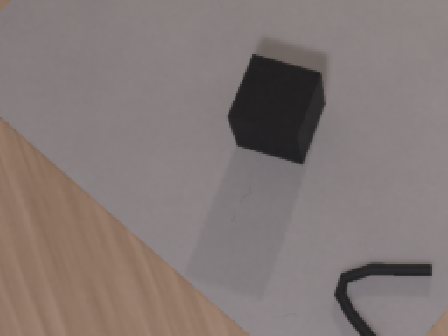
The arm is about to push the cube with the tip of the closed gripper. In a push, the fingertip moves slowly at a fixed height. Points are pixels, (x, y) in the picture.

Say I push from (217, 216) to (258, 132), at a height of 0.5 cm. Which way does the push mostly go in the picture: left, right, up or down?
up

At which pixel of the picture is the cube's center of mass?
(278, 110)

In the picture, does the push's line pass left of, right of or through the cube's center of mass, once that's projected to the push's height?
Left of it

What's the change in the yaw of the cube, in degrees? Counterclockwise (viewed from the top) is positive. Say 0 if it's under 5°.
-20
